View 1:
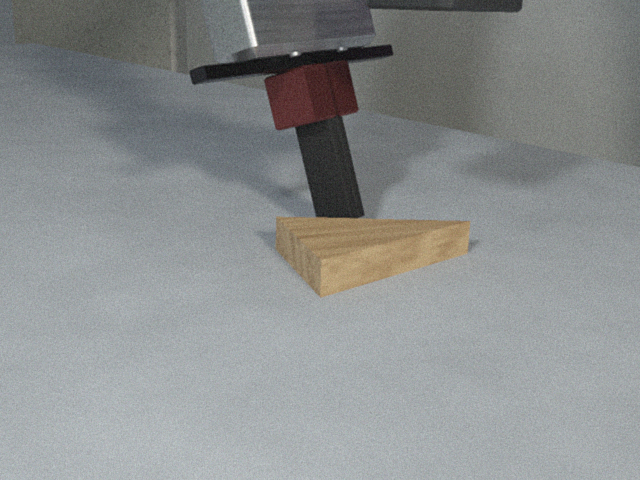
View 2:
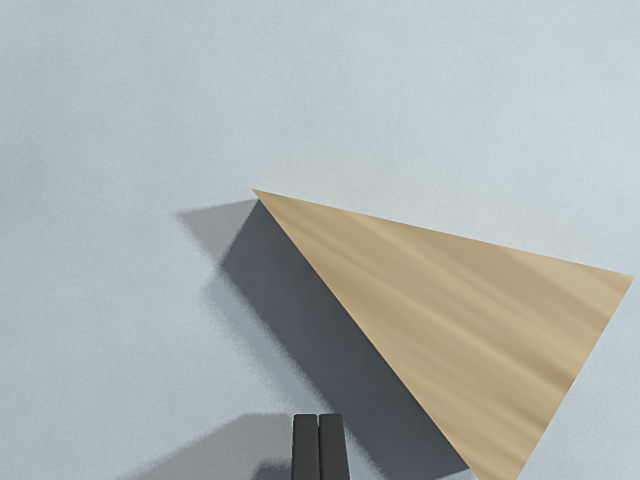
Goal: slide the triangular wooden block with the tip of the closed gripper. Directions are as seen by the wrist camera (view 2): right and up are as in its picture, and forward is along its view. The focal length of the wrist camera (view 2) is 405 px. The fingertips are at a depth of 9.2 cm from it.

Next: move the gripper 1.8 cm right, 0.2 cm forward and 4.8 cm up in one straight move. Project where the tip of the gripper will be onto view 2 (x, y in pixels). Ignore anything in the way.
(393, 241)

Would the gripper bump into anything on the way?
Yes

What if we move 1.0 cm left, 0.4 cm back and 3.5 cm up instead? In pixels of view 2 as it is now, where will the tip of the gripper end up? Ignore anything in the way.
(270, 301)

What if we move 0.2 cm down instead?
(317, 461)
